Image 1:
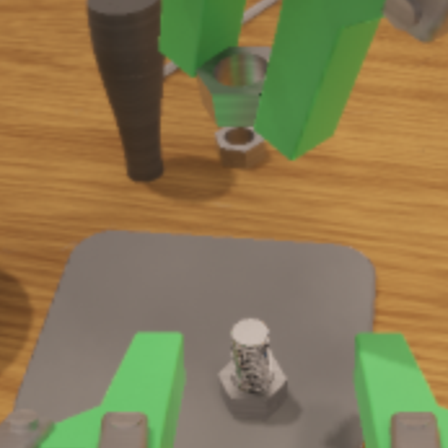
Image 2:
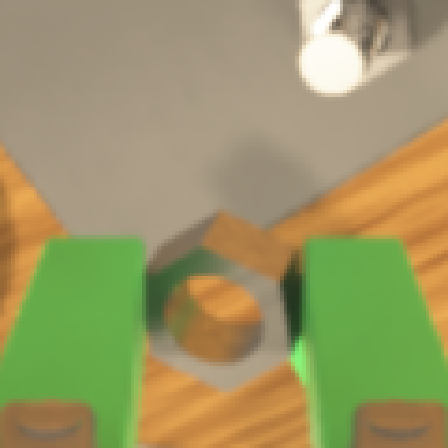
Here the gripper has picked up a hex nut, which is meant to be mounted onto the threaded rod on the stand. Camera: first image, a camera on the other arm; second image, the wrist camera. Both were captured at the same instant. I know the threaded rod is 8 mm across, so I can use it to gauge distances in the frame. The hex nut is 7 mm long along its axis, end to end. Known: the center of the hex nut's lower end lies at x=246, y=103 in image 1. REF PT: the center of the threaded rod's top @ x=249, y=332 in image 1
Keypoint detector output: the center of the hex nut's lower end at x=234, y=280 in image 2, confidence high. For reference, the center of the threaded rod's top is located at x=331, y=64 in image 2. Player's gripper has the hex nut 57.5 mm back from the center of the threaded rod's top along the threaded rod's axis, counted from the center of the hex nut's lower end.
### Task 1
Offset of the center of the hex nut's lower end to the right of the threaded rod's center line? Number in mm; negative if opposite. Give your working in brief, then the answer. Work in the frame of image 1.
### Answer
Leading end at x=246, y=103, threaded rod at x=249, y=332
Gap along the axis ≈ 57.5 mm
Pushed straight on, it lands at x=257, y=342
Its miss has a component of 7.1 px to the right
Scale that way ≈ 4.95 px/mm
Offset = 7.1 / 4.95 = 1.4 mm
Answer: 1.4
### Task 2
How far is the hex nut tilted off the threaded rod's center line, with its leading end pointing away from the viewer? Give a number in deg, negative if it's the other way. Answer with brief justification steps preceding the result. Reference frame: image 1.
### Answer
If it were straight, the hex nut would be seen about 56° from end-on
It's seen about 53° from end-on
Its tail end leans 56 - 53 = 3° toward the viewer, so its leading end points away from the viewer
Answer: 3
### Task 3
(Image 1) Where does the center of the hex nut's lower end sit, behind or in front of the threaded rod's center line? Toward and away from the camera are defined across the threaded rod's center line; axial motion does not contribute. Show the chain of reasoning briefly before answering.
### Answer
Image 1: leading end at x=246, y=103, threaded rod at x=249, y=332
Image 2: leading end at x=234, y=280, threaded rod at x=331, y=64
Let g be the gap along the axis, d the offset away from image 1's camera, and s the offset to the right in image 1
s ≈ 1.4 mm
In image 1 it looks 36.8 mm out along the axis: 0.68 g + 0.74 d = 36.8
In image 2 it looks 3.2 mm across the axis (right is positive): -0.97 d + 0.22 s = 3.2
Solving: g = 57.4 mm, d = -3.0 mm
Answer: in front
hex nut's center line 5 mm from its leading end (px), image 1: x=242, y=78
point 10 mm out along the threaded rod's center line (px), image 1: x=247, y=297
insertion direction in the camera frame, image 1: [0.02, 0.72, 0.69]
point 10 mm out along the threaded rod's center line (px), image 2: x=312, y=93
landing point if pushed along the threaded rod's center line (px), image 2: x=357, y=74
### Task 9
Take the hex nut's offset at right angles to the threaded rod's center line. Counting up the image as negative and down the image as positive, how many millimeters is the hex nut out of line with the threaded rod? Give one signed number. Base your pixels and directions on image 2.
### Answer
+0.9 mm
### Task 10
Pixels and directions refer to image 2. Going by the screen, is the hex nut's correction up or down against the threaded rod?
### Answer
The correction is up on the screen.
